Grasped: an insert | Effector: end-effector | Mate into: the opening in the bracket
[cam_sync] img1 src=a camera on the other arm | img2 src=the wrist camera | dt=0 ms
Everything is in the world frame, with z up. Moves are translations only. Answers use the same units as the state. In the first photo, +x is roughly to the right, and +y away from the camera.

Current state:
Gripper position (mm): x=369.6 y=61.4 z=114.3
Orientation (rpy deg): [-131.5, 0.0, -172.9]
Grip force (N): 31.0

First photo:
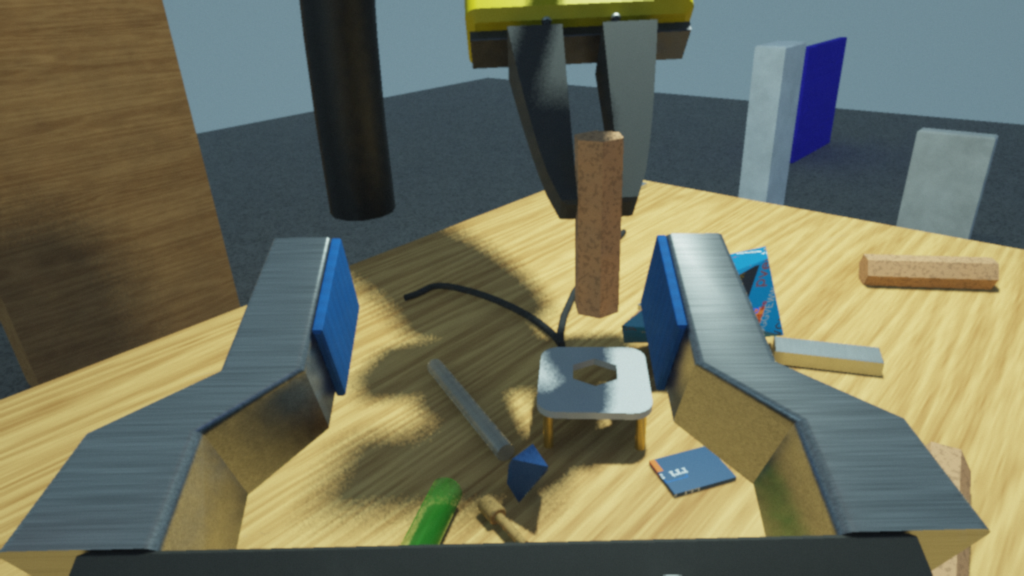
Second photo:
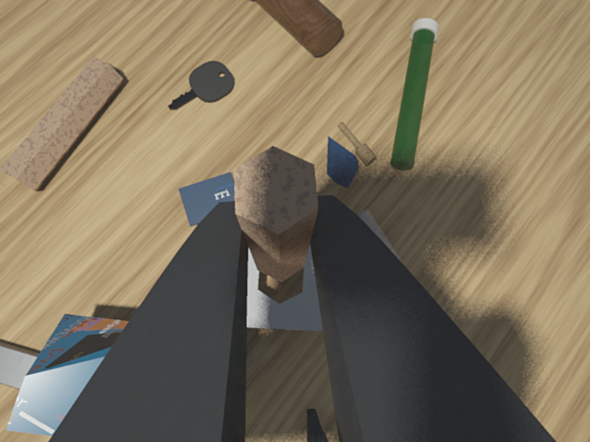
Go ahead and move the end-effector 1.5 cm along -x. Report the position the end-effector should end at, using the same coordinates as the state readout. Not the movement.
x=354.6 y=61.4 z=114.3

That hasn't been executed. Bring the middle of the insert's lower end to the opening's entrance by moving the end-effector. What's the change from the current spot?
x=-0.3 y=3.8 z=-39.4
